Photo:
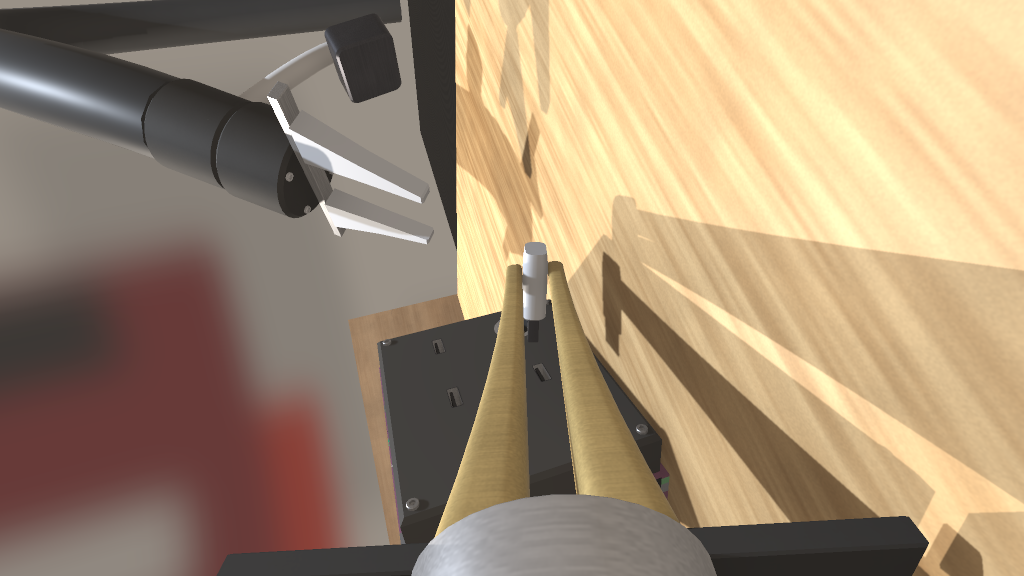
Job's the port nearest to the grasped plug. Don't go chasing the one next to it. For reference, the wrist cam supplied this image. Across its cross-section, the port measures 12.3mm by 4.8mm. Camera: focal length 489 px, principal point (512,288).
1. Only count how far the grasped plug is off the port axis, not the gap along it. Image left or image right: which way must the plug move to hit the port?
Image right

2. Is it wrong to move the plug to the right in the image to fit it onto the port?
No

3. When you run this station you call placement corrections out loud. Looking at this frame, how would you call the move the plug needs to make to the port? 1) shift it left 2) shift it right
2

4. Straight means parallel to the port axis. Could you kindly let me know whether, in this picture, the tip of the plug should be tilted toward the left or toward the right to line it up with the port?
The tip should be tilted toward the right.

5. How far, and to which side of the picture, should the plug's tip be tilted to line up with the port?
6.2° to the right

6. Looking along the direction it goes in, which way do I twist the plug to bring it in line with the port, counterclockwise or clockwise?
Twist it 17.8° counterclockwise.

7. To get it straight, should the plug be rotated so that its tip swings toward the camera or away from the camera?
Away from the camera

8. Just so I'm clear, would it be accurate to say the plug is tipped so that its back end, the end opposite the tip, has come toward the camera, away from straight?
No
